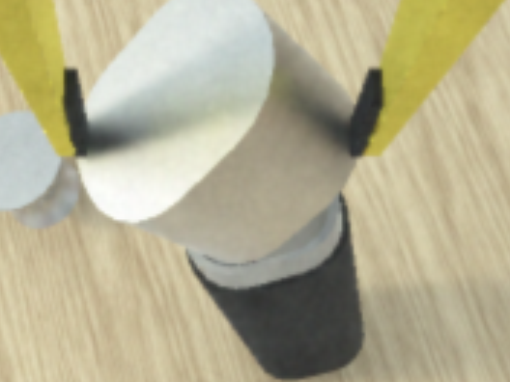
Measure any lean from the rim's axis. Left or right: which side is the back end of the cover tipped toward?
Left

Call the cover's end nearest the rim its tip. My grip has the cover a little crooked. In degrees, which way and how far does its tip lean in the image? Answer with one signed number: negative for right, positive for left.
-22°

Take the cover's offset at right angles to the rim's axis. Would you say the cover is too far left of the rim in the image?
No

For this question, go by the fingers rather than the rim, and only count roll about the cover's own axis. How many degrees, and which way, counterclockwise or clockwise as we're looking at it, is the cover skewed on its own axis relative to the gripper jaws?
30 degrees counterclockwise

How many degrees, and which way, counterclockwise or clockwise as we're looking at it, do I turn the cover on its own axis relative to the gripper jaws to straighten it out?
30 degrees clockwise

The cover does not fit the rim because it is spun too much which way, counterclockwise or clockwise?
counterclockwise

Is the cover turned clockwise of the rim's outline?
No.

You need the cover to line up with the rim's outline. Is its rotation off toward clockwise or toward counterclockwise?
It's off toward counterclockwise.
